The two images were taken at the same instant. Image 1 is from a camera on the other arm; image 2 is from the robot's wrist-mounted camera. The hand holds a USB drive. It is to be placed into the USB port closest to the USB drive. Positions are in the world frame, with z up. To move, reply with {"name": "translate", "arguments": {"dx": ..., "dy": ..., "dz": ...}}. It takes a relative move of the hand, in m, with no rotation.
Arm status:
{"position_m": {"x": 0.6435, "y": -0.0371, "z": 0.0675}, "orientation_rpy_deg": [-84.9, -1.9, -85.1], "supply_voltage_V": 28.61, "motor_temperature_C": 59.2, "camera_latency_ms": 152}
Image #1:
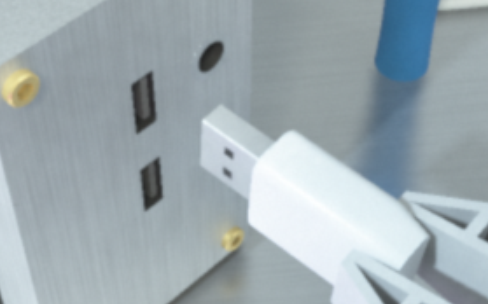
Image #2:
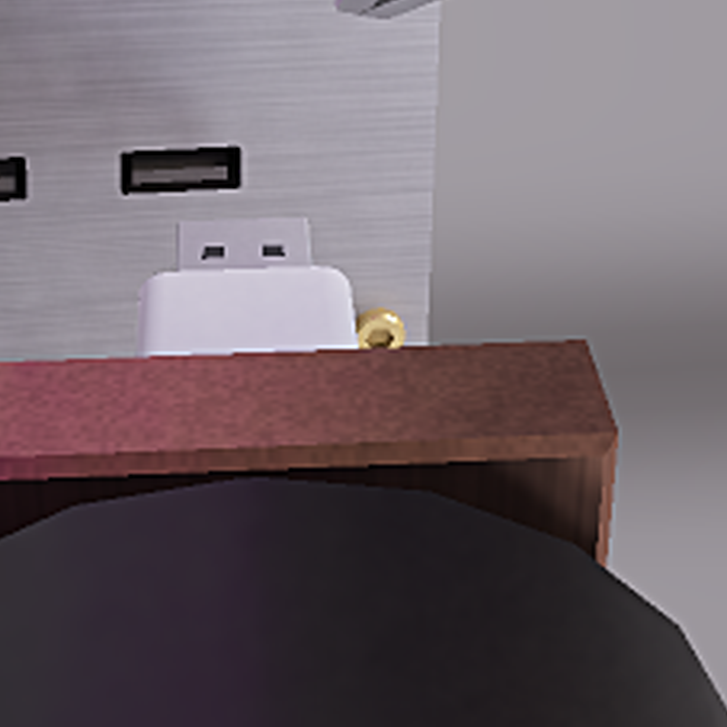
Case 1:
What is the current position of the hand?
{"x": 0.6435, "y": -0.0371, "z": 0.0675}
